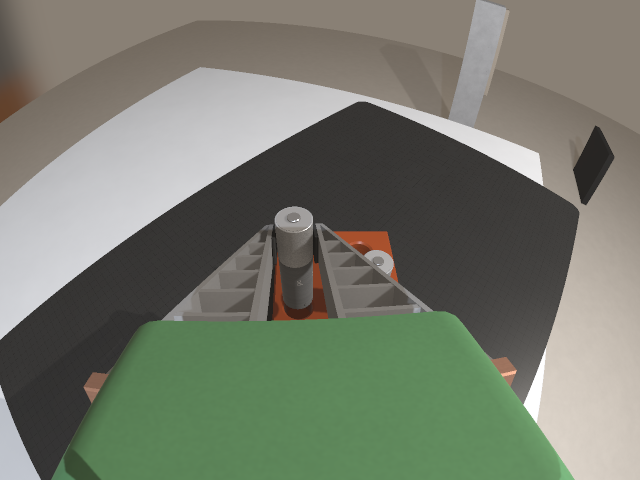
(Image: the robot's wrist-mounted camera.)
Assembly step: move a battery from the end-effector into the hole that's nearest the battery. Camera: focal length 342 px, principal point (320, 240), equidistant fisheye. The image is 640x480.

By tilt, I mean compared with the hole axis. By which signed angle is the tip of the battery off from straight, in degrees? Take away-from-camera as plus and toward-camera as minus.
-2°
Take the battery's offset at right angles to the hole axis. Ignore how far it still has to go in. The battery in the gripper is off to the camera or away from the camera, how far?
To the camera, 6 mm.
